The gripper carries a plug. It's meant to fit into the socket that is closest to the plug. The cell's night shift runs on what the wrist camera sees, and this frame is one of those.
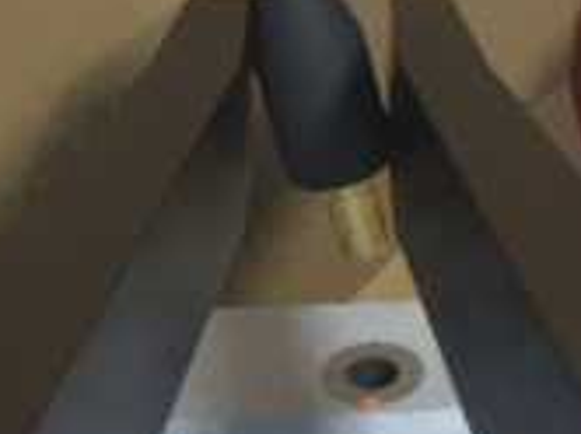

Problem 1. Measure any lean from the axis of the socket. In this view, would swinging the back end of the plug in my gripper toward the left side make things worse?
Yes
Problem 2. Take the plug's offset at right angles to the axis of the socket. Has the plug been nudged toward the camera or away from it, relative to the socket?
Away from it
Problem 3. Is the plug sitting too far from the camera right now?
Yes
